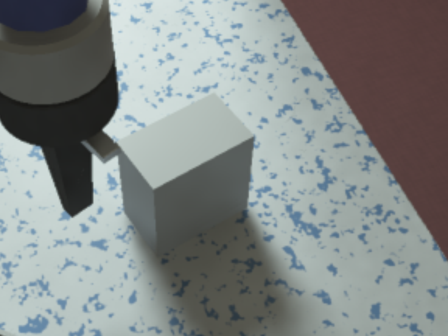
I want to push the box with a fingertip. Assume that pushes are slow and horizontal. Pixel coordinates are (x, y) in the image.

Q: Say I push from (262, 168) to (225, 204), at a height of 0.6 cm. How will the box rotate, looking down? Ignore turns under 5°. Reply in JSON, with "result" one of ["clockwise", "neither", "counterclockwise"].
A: {"result": "clockwise"}
